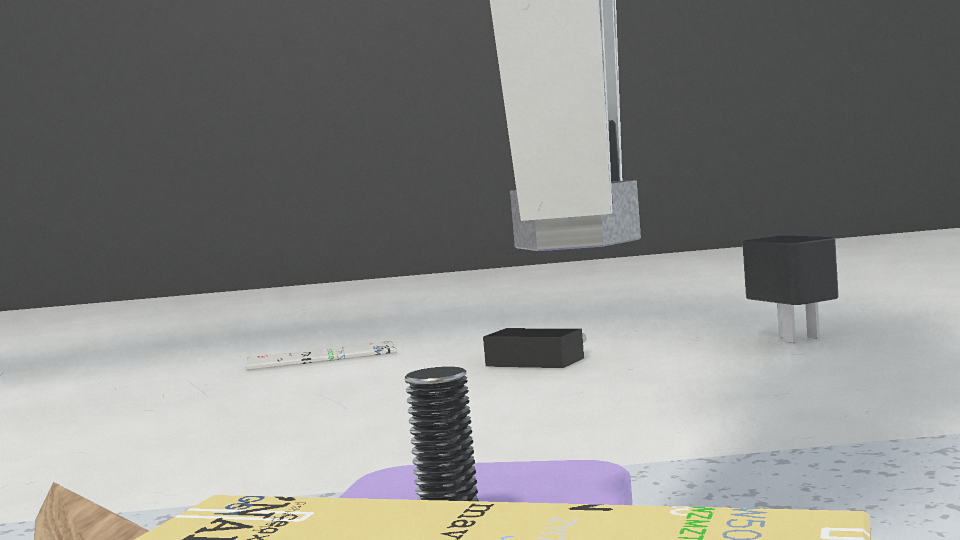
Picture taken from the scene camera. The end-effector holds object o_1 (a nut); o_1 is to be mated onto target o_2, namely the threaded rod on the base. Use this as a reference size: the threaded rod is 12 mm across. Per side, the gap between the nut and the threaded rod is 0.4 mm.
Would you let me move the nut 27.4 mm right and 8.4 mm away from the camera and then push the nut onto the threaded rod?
Not yet. That move goes the wrong way. Shift the nut 27.4 mm left and 8.4 mm away from the camera. Then push it straight on.
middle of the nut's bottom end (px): (577, 243)
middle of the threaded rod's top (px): (435, 372)
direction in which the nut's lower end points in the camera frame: [0.09, 0.99, 0.10]
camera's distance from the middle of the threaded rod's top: 20.2 cm
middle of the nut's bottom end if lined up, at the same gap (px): (424, 253)
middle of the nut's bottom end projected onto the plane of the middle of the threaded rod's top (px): (587, 368)
